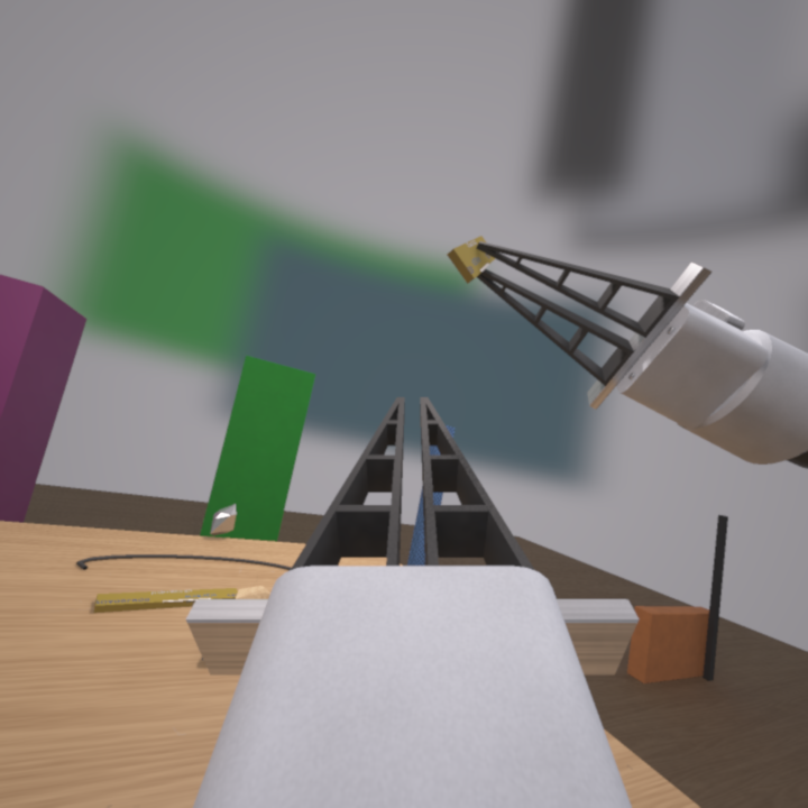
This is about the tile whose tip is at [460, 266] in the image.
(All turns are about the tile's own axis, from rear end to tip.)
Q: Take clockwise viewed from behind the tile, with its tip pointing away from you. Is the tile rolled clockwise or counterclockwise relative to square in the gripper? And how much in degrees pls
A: Counterclockwise, 26°
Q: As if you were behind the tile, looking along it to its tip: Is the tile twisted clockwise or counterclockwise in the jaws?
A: Counterclockwise
